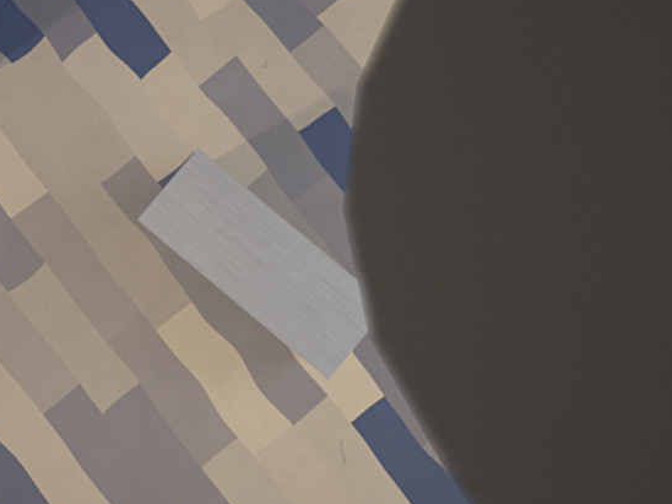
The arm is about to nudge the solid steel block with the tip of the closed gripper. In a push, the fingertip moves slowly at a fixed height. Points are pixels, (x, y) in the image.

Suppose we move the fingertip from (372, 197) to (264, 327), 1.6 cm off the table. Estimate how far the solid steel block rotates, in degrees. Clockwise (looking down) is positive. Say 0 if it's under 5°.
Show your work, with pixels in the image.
In the image, it goes mostly down.
The center of mass is at (264, 259).
The push's line passes right of the center of mass.
Pushing down, right of the center of mass, turns it clockwise.
Answer: 49
